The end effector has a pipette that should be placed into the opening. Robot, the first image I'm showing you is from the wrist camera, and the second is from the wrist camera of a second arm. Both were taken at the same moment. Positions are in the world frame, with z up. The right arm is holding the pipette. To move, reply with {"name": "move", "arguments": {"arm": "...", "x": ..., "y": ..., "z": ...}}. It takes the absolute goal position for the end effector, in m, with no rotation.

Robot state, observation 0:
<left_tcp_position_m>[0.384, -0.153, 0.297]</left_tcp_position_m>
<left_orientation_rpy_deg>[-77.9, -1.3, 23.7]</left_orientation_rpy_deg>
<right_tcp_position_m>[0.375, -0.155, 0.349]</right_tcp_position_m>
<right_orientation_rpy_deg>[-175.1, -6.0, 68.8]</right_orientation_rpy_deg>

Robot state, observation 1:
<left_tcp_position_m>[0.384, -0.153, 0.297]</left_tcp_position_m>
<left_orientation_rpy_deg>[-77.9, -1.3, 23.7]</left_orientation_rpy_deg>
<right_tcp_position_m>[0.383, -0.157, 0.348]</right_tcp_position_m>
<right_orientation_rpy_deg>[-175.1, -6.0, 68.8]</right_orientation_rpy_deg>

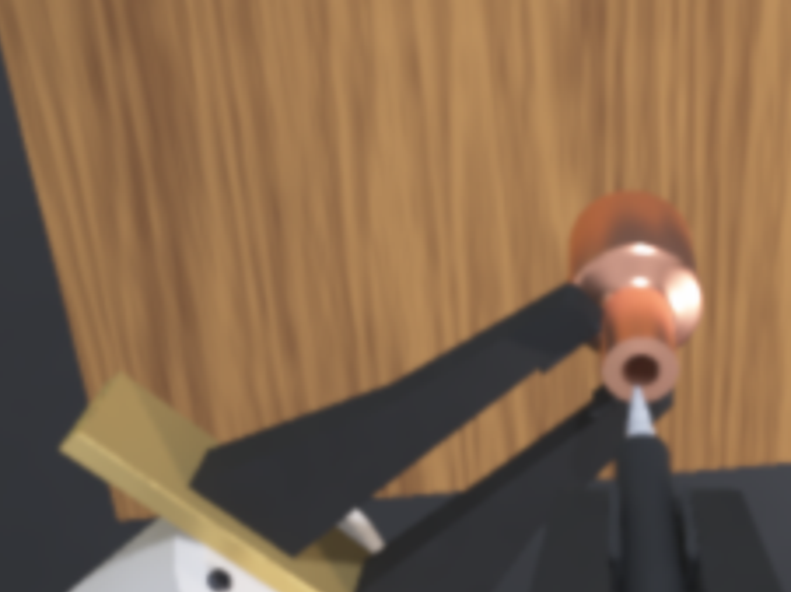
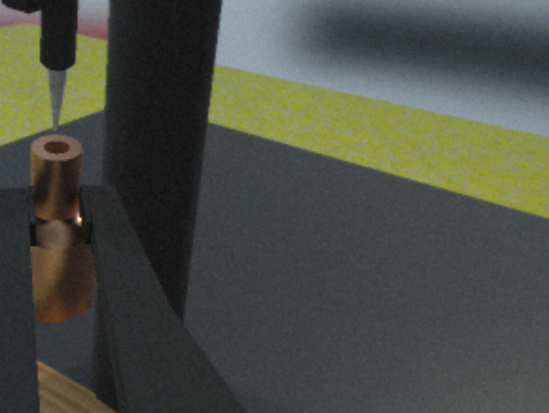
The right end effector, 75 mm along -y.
{"name": "move", "arguments": {"arm": "right", "x": 0.383, "y": -0.232, "z": 0.348}}
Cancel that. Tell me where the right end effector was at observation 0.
[0.375, -0.155, 0.349]
